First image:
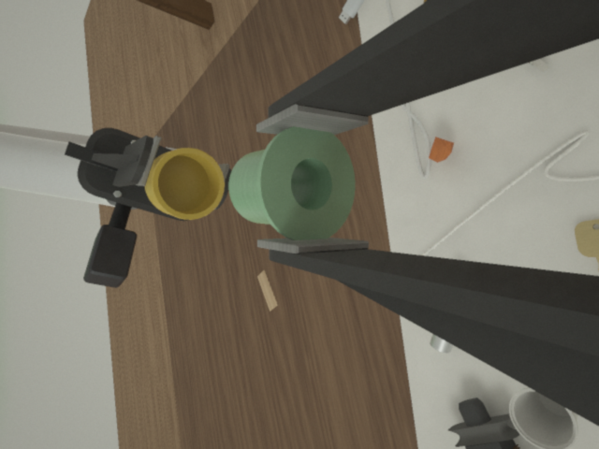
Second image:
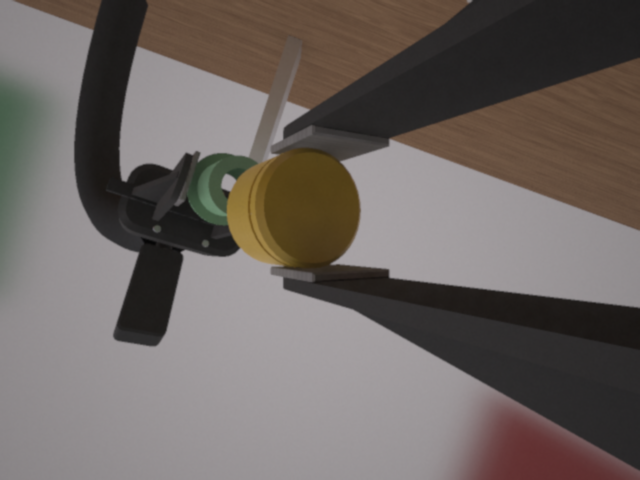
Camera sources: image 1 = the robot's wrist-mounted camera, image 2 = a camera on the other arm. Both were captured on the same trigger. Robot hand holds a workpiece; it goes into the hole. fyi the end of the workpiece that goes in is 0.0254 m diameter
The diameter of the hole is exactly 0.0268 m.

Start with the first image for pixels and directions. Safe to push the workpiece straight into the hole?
No. Swing the workpiece's rear end 3 deg toward the bottom of the picture and 5 deg nearer to the camera, pivoting on its leading end. Shift the workpiece 0.7 mm toward the top of the picture and 14.4 mm nearer to the camera. Then guide it straight in.
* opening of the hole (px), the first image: [190, 184]
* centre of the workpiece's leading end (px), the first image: [261, 187]
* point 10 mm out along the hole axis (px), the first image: [196, 184]
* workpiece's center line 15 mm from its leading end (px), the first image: [285, 186]
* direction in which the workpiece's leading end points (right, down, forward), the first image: [-0.58, -0.05, 0.81]
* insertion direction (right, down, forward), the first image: [-0.50, -0.10, 0.86]
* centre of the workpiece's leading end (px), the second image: [239, 186]
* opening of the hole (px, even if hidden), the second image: [276, 213]
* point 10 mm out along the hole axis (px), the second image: [263, 215]
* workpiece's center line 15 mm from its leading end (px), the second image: [231, 188]
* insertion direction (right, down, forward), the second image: [0.51, 0.00, -0.86]
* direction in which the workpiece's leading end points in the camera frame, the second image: [0.45, 0.07, -0.89]
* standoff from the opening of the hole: 44.5 mm
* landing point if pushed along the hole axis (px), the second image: [287, 169]
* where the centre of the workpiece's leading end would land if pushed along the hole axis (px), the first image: [221, 186]

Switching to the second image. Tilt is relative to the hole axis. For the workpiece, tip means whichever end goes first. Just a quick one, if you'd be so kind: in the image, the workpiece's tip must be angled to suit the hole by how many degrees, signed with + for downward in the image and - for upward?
-3°

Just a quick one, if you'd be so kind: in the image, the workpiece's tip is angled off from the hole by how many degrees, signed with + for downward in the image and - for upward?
+3°
